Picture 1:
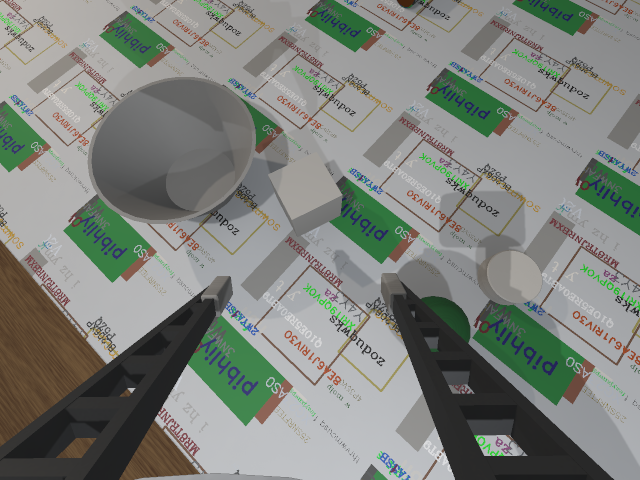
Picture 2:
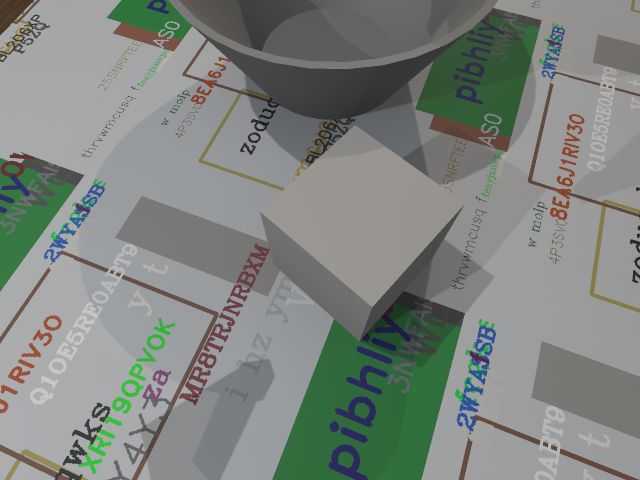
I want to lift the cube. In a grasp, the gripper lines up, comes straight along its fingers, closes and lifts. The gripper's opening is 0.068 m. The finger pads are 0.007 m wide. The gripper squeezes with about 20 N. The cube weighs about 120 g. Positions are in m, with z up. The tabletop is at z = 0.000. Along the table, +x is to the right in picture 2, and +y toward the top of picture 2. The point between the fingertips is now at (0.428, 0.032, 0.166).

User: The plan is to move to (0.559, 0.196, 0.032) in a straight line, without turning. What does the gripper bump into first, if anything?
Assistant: The bowl
